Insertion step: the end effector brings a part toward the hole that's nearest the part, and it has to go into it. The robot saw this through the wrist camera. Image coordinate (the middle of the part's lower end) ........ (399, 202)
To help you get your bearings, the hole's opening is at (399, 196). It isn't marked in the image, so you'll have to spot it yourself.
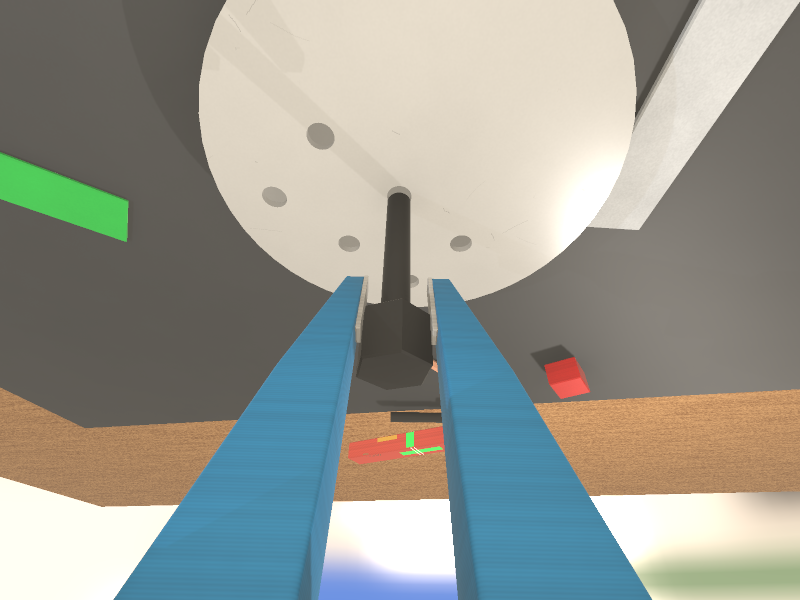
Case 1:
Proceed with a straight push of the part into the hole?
Yes. It's lined up and straight, so push it straight in.

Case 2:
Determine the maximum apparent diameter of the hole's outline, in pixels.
24 px

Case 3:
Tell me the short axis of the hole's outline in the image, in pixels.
21 px

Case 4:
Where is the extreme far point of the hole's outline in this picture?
(399, 206)

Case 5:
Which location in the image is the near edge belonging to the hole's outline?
(399, 186)

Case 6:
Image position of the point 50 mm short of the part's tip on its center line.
(395, 315)

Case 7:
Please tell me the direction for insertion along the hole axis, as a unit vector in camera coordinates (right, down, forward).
[0.02, -0.77, 0.64]

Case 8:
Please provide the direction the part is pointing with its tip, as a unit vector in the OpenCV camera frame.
[0.02, -0.77, 0.64]

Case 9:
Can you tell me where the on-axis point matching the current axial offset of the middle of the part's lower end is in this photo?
(399, 202)

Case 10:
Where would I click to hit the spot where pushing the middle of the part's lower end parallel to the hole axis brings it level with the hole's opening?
(399, 196)
